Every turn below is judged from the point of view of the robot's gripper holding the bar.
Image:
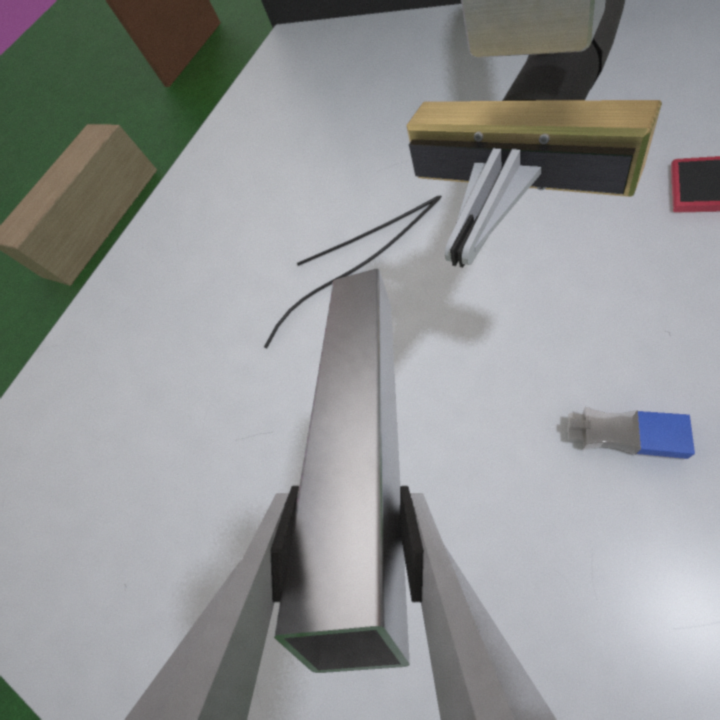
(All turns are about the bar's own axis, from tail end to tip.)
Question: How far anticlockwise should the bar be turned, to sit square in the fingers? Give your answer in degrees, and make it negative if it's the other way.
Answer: -17.8
